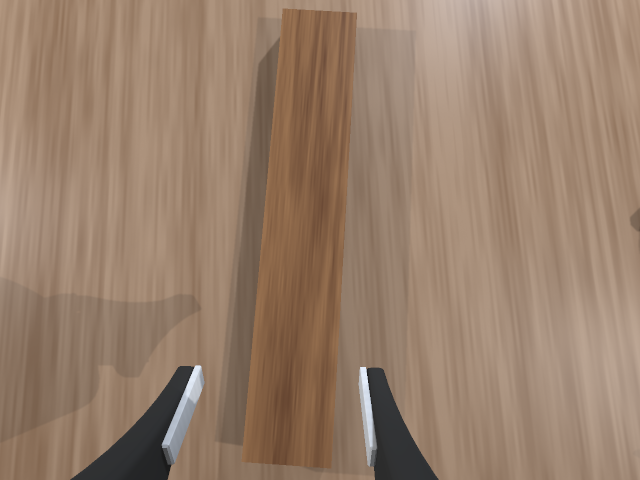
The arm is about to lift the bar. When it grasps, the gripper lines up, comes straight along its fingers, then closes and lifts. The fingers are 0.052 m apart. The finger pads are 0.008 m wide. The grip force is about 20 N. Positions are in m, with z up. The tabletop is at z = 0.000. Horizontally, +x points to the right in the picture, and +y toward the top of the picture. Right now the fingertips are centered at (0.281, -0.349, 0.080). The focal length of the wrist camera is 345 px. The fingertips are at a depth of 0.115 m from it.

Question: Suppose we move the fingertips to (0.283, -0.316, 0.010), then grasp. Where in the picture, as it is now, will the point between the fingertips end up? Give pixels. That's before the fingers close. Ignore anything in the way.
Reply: (300, 281)

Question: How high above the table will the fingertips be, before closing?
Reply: 0.010 m

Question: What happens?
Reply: It's held firmly, and lifts cleanly.
